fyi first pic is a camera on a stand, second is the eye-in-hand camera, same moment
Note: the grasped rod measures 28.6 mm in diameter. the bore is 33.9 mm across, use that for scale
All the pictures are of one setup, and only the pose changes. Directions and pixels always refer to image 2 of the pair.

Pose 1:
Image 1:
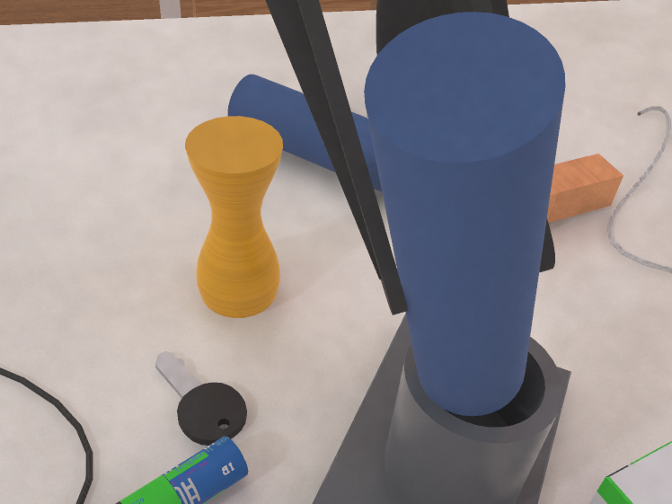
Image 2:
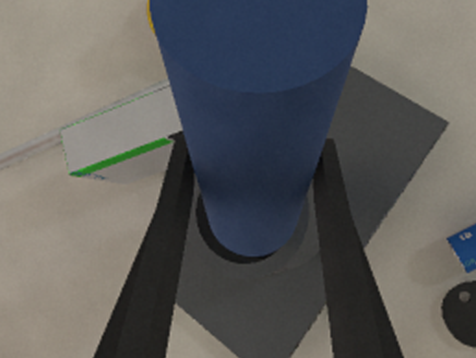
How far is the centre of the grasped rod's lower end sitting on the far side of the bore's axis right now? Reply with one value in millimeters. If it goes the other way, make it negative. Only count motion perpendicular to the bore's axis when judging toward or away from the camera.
-4.7

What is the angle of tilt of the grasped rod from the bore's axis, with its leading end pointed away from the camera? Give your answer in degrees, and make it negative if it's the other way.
+15

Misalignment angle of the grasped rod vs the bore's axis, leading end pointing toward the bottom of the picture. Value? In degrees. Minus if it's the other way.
+15
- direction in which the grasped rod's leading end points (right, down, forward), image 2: [0.01, 0.38, 0.93]

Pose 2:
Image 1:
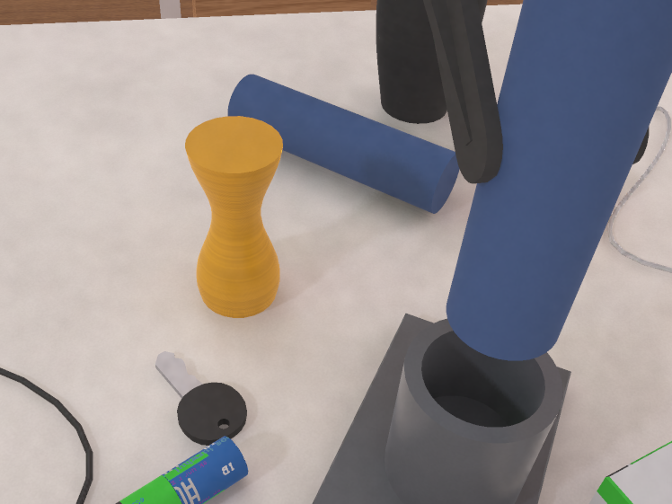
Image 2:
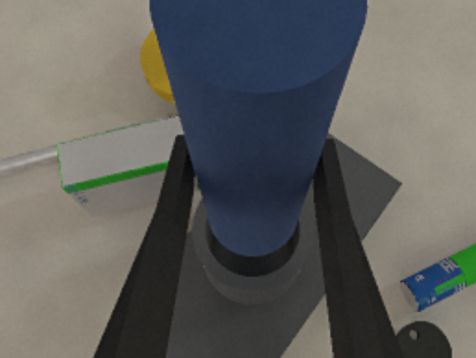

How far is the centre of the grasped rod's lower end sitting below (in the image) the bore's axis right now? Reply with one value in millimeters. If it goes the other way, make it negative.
0.0

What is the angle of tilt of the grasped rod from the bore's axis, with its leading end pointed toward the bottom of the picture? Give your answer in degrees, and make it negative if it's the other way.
0

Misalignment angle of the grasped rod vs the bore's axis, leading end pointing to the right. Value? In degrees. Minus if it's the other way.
0

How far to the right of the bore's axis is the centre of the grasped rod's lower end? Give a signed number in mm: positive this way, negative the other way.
0.0
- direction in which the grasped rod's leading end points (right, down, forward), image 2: [0.01, 0.38, 0.93]

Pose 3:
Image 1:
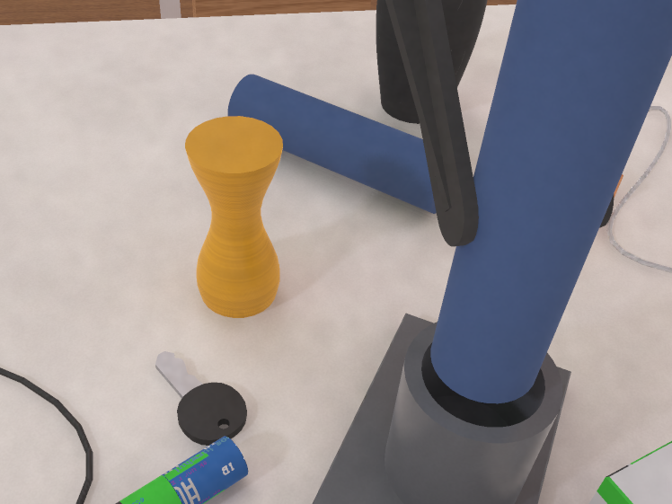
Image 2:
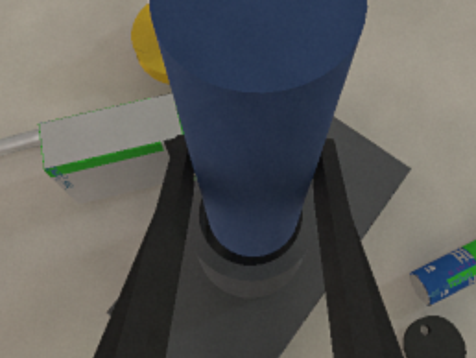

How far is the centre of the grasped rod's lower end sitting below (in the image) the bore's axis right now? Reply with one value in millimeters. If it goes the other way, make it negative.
+0.8

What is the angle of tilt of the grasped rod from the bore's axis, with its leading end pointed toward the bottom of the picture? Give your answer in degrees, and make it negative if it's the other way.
0

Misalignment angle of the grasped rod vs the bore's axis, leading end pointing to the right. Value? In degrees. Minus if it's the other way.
0

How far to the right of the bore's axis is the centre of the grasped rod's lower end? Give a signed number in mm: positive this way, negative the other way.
+0.8
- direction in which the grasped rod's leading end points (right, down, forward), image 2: [0.01, 0.38, 0.93]

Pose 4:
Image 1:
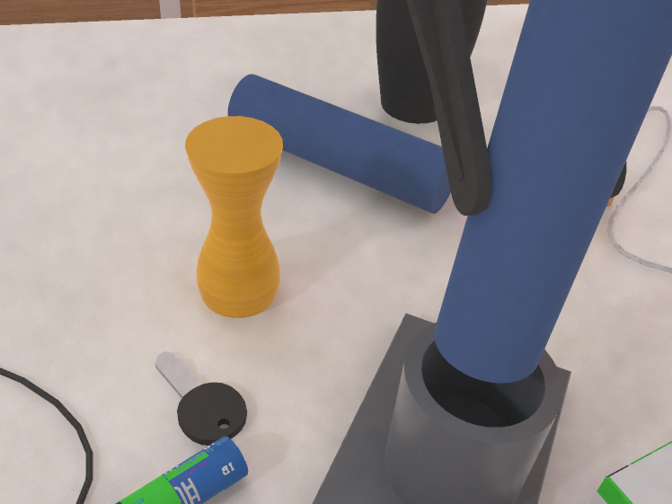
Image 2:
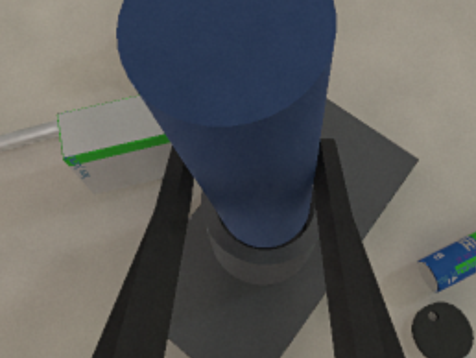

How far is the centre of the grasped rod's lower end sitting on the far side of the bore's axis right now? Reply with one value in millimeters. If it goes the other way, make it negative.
-3.6

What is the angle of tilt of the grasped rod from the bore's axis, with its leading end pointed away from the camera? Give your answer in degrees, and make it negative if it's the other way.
+4

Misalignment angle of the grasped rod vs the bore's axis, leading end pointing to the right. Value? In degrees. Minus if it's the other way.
+4

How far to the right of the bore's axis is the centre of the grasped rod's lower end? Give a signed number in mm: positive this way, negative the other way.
-0.1
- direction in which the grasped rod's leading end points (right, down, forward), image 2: [0.08, 0.32, 0.94]
